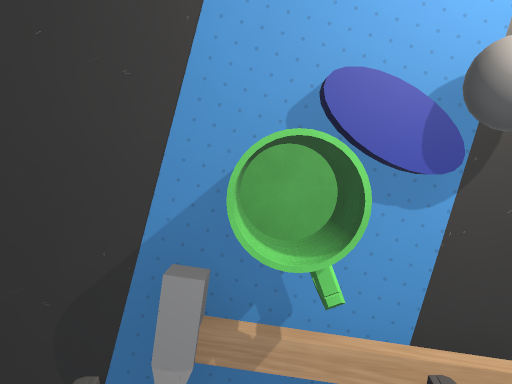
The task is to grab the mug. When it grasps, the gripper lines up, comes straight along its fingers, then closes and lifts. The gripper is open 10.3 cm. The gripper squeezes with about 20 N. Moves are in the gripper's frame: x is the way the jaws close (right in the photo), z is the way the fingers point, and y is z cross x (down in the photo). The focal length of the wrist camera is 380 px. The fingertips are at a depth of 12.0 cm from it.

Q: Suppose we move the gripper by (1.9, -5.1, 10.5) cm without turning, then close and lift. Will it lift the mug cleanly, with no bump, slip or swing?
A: No.
